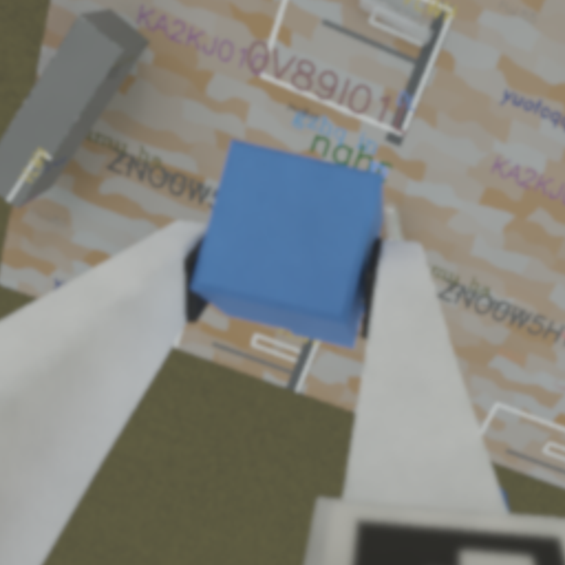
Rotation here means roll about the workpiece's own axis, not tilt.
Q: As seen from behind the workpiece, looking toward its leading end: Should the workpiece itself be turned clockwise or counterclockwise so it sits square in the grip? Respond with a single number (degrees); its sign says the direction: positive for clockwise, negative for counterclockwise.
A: -8
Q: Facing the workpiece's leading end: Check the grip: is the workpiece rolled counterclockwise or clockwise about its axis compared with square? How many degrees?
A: Counterclockwise, 8°
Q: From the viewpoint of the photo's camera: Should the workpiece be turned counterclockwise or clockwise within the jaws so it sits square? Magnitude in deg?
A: Counterclockwise, 8°
